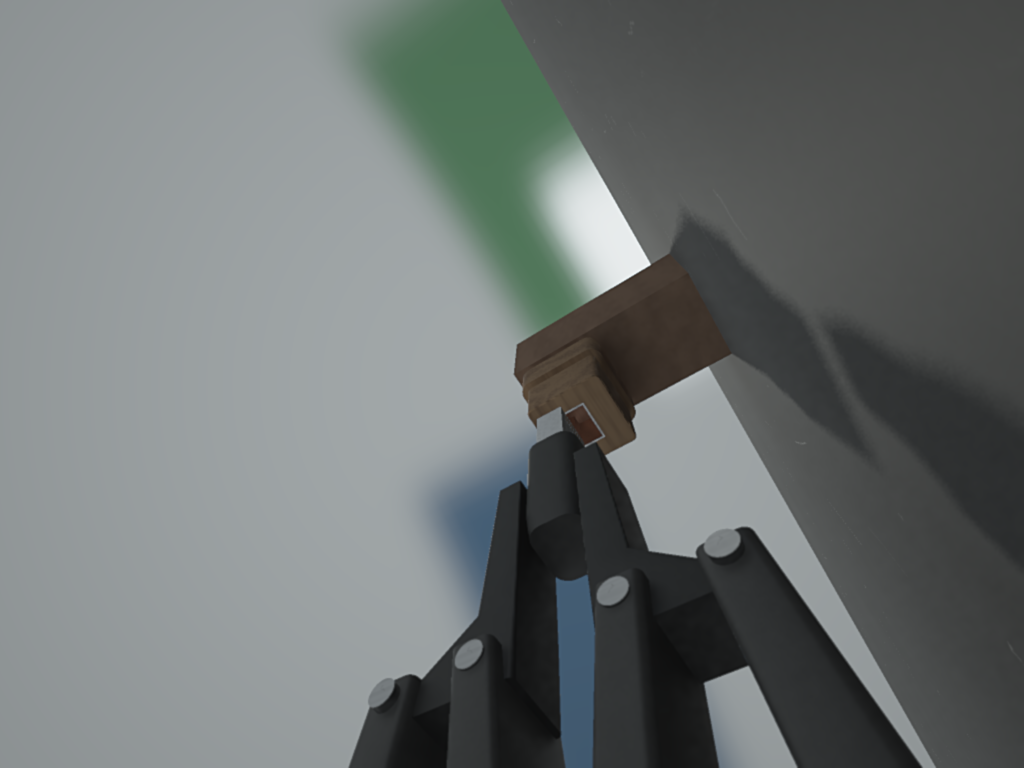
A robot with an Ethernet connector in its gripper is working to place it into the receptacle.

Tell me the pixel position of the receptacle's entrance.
(582, 426)
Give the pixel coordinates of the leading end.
(560, 430)
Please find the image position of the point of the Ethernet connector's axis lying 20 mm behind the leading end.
(563, 474)
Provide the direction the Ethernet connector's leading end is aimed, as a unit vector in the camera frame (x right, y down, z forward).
[0.04, -0.40, 0.92]
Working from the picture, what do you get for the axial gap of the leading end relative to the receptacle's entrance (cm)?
2.7
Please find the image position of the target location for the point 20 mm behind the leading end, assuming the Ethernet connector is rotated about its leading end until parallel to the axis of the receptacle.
(563, 474)
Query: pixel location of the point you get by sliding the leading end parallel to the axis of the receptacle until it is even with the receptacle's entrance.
(557, 386)
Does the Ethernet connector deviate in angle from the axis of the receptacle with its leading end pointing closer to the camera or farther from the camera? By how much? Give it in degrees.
0 degrees
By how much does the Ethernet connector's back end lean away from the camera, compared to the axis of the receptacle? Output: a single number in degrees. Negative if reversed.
0
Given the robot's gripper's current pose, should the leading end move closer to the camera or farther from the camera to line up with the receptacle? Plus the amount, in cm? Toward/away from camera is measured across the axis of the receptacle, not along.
1.4 cm farther
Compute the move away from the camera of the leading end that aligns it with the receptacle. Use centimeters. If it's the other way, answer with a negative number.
1.4
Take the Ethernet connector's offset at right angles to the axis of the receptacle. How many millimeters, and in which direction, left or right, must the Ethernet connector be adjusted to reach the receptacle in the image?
6 mm, right
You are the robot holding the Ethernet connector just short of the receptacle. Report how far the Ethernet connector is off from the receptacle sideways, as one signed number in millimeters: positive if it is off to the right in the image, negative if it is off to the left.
-6 mm
